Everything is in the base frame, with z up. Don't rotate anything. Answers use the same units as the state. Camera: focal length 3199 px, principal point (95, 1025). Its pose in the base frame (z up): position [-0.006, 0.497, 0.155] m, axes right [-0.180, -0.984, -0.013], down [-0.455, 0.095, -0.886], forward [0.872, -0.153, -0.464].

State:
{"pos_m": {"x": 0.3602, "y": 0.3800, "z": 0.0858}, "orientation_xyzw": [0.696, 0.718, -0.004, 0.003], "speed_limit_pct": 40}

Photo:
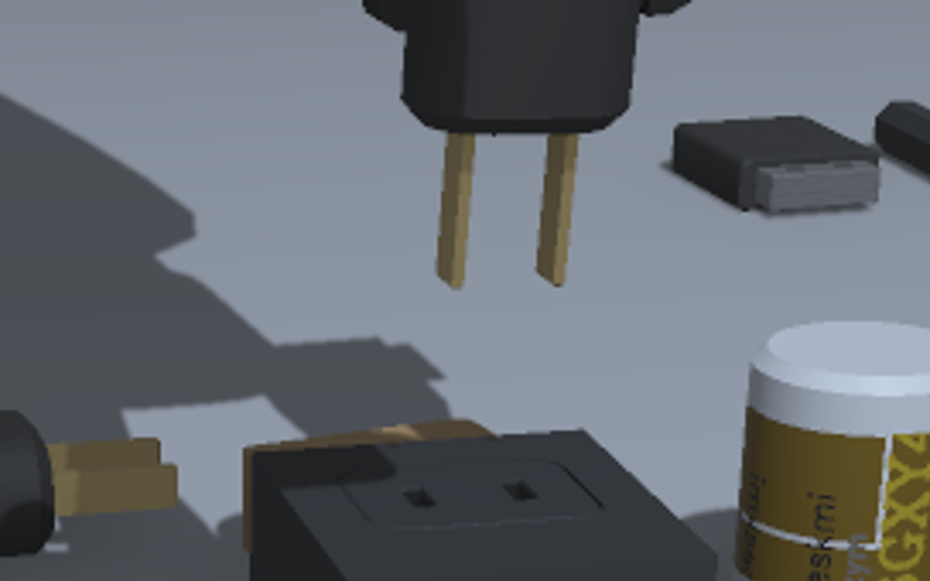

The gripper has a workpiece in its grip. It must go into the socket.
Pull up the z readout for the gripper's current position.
0.0858 m

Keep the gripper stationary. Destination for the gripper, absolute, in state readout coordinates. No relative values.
{"x": 0.3602, "y": 0.3800, "z": 0.0858}
